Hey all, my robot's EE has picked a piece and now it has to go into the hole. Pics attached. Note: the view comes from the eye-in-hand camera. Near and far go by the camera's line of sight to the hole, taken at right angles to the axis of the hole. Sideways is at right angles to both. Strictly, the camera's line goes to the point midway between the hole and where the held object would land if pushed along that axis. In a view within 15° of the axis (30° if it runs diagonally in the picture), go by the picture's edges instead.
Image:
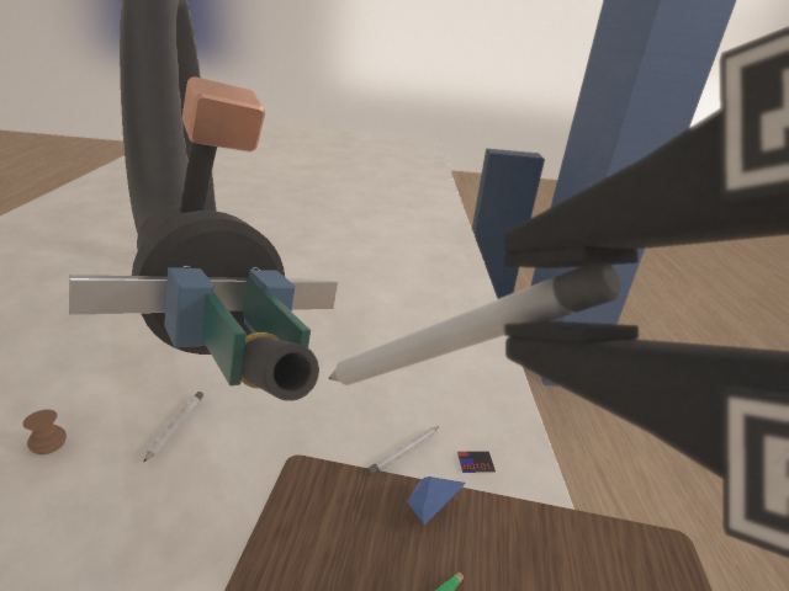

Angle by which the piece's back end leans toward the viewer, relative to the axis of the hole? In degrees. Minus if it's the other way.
-2
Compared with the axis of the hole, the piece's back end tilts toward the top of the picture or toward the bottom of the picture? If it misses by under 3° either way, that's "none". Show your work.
Leading end at (329, 378)
50 mm back along its center line: (438, 339)
If it were straight, that would be at (417, 408)
The difference has a component of 73.1 px toward the top of the picture
At about 4.25 px/mm, that's 73.1 / 4.25 = 17.2 mm
Its back end leans asin(17.2 / 50) = 20° that way, so its leading end points toward the bottom of the picture
So: up
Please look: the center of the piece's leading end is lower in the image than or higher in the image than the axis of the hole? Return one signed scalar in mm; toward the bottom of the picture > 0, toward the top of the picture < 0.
-2.3
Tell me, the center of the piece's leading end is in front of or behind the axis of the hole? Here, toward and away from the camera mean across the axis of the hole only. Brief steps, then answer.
Leading end at (329, 378), hole at (292, 372)
Gap along the axis ≈ 18.3 mm
Pushed straight in, it lands at (308, 370)
Its miss has a component of 14.0 px away from the viewer
Scale that way ≈ 2.7 px/mm
Offset = 14.0 / 2.7 = 5.2 mm
So: behind
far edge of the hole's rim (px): (309, 378)
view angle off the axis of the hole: 21°
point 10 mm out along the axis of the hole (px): (303, 376)
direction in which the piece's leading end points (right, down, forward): [-0.62, 0.31, 0.72]
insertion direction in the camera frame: [-0.52, 0.01, 0.86]
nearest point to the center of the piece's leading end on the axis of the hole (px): (312, 380)
